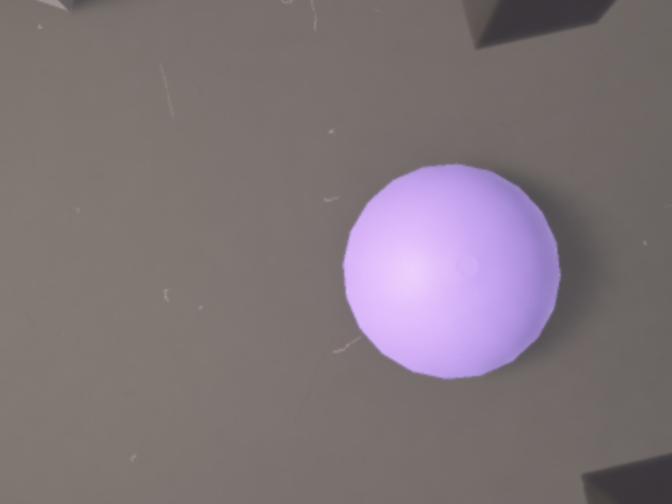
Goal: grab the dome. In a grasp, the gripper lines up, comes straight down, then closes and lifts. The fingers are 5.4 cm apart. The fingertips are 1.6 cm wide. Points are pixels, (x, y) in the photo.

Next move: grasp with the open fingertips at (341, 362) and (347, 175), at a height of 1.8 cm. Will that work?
No.
